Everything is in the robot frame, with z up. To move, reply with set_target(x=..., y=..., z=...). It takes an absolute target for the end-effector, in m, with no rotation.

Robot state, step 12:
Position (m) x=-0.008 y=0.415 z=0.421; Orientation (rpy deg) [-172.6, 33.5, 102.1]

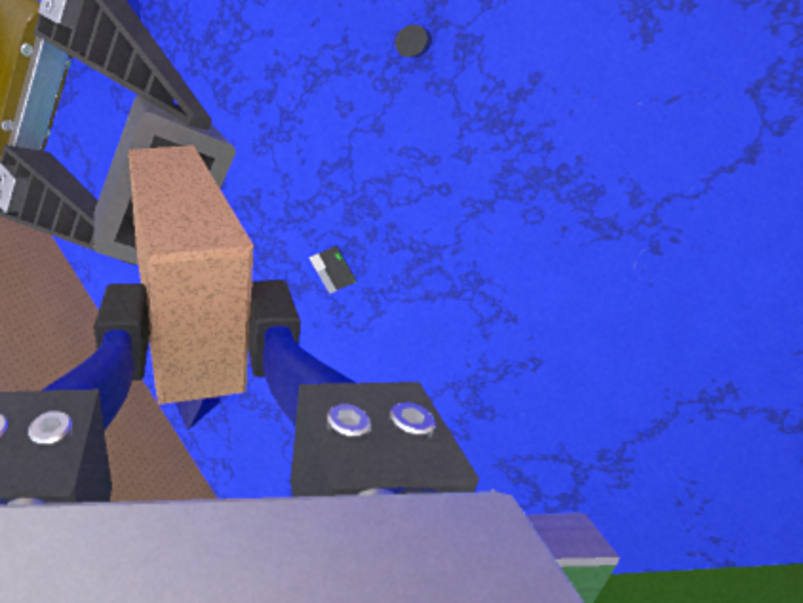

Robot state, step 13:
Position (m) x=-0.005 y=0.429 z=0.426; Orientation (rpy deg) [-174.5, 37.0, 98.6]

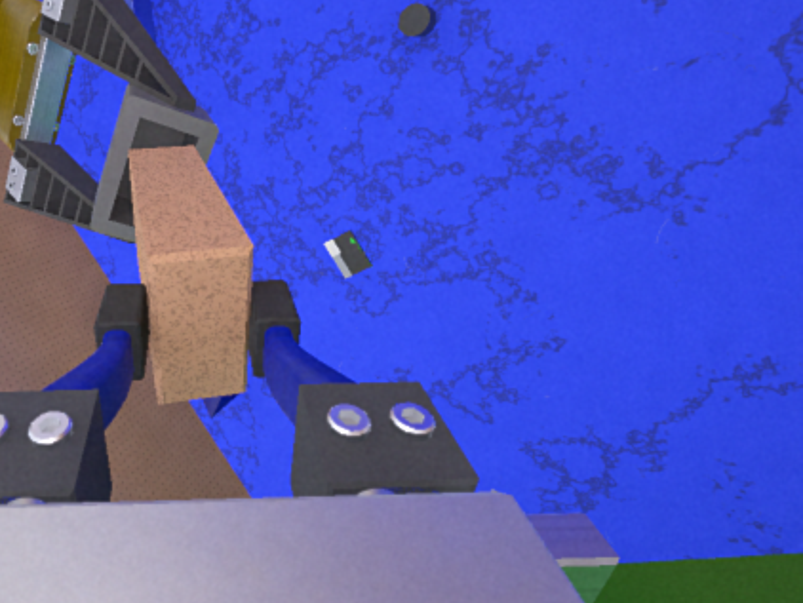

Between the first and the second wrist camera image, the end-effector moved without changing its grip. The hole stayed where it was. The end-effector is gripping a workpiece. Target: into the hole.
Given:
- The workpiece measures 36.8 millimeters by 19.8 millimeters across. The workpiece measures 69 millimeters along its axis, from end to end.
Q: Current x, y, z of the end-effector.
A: x=-0.005 y=0.429 z=0.426
